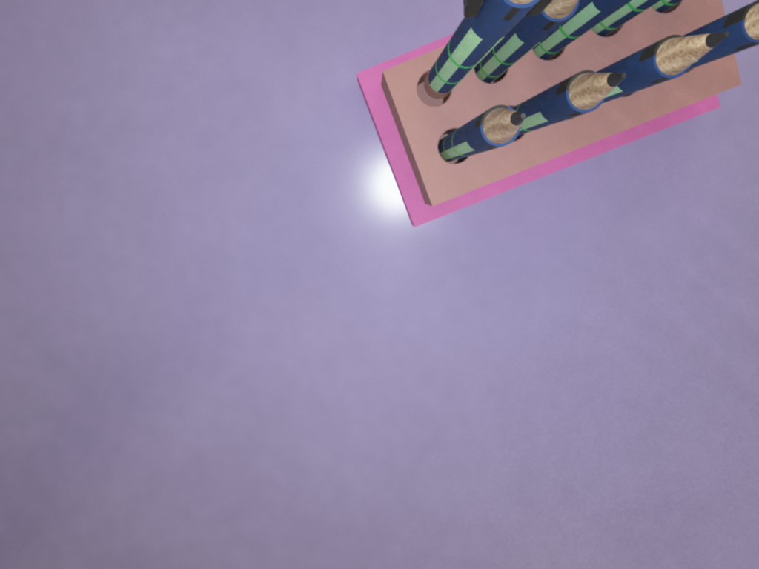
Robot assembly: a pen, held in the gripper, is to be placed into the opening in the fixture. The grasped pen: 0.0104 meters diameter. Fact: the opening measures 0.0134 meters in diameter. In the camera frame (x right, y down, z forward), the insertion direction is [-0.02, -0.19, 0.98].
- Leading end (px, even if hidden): (437, 84)
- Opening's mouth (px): (434, 87)
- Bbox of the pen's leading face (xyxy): [426, 72, 448, 96]
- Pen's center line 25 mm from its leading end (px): (450, 68)
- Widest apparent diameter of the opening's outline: 36 px
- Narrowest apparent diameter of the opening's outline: 34 px
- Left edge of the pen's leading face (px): (426, 84)
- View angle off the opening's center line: 12.1°
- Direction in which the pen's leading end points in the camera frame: [-0.06, -0.17, 0.98]
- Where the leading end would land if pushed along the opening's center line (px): (434, 89)
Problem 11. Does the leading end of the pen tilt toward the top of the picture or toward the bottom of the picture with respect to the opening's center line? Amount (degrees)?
1.3° down
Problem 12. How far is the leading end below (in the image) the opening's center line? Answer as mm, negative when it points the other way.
+0.4
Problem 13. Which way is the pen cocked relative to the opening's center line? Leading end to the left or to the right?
Left
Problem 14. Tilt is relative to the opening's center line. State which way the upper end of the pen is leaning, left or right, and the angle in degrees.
Right, 2.2 degrees
